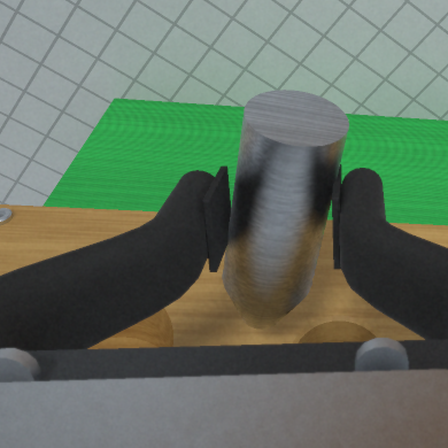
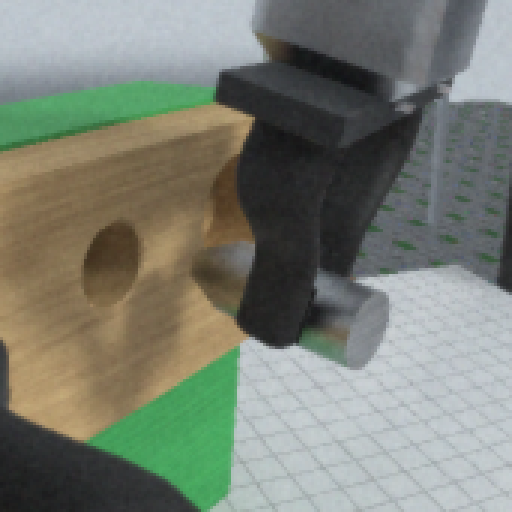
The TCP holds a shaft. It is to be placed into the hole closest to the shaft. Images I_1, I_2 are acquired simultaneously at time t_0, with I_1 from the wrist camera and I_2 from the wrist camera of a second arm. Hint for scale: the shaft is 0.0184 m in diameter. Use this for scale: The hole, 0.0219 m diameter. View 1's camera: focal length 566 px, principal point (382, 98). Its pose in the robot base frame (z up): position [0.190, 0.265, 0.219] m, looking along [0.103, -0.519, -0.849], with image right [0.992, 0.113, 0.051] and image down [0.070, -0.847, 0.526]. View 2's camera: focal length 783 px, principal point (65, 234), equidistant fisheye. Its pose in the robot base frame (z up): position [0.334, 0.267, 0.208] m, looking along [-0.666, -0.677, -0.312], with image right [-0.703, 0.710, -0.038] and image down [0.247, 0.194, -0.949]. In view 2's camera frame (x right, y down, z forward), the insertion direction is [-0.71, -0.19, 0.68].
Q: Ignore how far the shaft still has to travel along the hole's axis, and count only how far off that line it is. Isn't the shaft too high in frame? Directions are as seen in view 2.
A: Yes
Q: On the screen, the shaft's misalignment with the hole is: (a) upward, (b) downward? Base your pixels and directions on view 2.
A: (a) upward
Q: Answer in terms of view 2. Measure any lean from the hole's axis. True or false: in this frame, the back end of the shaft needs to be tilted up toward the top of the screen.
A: True
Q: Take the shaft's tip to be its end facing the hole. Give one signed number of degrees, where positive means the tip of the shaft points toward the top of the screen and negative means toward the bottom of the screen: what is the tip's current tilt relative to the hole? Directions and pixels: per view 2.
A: 5.3
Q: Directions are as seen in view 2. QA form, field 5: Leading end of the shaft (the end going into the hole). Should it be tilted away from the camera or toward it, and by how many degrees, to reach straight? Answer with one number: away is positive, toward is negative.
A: -4.8°
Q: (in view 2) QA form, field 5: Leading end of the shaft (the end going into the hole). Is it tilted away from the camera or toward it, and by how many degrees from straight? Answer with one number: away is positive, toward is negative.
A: 4.8°
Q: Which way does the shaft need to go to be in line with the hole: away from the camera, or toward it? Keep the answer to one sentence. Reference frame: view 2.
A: It needs to go toward the camera.
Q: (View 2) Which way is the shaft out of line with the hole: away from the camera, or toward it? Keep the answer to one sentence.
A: It is out of line away from the camera.
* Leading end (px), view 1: (261, 312)
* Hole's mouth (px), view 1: (340, 359)
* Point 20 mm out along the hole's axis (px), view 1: (347, 301)
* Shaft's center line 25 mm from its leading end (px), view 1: (277, 225)
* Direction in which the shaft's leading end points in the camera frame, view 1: [-0.22, 0.86, 0.46]
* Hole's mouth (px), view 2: (114, 266)
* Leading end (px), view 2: (200, 264)
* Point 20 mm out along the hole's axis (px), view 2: (179, 284)
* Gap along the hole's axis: 13.4 mm
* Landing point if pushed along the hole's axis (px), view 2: (159, 253)
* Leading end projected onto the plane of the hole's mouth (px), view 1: (261, 350)
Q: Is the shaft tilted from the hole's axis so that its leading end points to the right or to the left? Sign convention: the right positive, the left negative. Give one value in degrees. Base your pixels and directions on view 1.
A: -6.6
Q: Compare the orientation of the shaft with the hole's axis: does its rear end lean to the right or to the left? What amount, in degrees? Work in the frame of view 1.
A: 6.6° right
